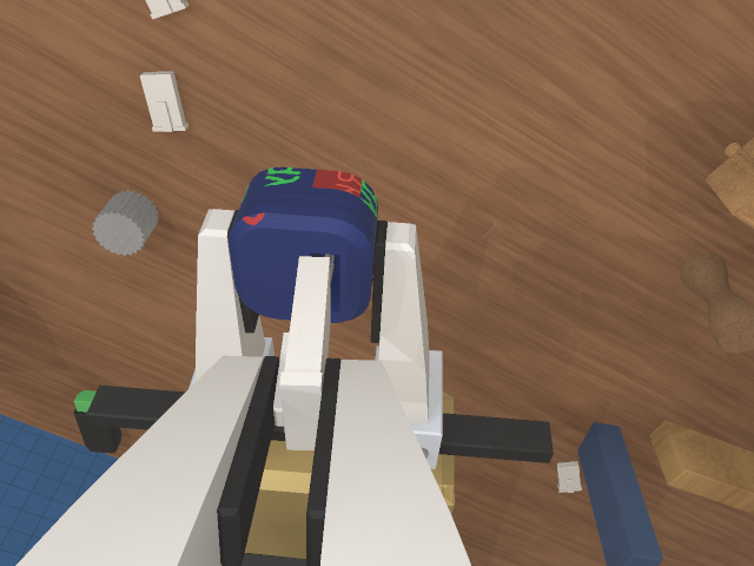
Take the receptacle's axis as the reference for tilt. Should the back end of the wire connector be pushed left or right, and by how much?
Left, 4.4°
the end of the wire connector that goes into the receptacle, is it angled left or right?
left
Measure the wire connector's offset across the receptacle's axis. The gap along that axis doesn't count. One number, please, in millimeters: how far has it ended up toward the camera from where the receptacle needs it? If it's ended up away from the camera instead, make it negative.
+9.2 mm
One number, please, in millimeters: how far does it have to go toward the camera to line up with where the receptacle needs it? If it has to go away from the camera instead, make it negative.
-9.2 mm
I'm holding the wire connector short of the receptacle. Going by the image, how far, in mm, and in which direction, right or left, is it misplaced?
1.4 mm, left
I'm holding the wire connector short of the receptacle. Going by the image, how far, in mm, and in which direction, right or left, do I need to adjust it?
1.4 mm, right
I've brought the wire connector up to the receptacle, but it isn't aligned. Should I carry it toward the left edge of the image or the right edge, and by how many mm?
The right edge, 1.4 mm
